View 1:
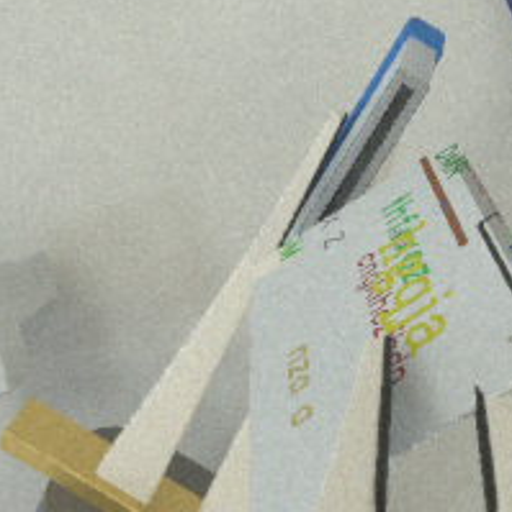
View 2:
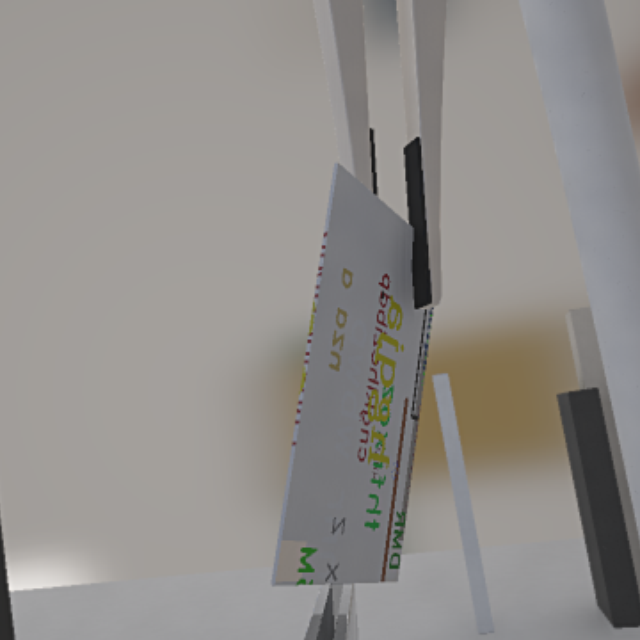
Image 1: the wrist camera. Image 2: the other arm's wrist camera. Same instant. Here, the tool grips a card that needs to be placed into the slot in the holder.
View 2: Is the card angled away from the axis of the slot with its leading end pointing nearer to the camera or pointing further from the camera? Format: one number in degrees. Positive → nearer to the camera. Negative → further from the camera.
5.0
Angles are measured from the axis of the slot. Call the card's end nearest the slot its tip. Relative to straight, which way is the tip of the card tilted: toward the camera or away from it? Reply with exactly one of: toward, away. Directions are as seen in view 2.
toward
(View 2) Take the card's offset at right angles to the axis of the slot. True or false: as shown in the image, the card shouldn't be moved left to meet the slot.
False
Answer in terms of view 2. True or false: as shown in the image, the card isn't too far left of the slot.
True
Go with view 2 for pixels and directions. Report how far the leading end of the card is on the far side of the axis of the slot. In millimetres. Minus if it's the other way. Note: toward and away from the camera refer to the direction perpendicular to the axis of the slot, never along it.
0
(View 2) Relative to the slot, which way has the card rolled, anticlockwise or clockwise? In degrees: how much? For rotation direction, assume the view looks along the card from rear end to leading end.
27.4° clockwise
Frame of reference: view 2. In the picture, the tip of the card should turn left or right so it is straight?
right
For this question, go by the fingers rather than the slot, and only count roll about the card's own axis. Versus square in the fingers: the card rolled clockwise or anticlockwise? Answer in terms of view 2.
Anticlockwise
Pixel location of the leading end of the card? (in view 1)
[353, 203]
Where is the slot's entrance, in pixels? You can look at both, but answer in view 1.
[345, 188]
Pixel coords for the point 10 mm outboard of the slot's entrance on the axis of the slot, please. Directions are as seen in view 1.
[339, 204]
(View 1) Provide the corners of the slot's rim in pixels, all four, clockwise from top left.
[402, 83], [414, 90], [291, 289], [279, 281]
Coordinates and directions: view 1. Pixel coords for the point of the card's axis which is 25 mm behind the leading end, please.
[365, 252]
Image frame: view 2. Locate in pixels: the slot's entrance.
[331, 607]
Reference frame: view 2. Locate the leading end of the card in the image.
[342, 583]
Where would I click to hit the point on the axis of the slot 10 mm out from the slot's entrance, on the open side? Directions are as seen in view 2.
[328, 561]
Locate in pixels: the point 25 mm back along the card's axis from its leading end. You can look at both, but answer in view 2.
[358, 470]
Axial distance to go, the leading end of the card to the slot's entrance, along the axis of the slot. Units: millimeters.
5 mm
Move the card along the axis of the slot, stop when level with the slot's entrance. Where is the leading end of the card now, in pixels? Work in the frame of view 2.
[344, 607]
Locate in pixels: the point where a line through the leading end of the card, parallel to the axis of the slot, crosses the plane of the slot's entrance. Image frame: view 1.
[356, 194]
